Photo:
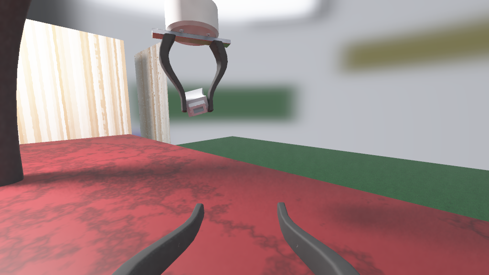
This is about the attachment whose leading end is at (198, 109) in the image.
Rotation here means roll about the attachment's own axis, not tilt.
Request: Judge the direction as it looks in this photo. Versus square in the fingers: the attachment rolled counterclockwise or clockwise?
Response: Counterclockwise
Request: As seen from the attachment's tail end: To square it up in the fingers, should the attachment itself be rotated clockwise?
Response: No
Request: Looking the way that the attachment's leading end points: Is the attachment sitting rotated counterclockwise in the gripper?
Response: No
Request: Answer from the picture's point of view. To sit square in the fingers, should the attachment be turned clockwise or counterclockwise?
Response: Clockwise
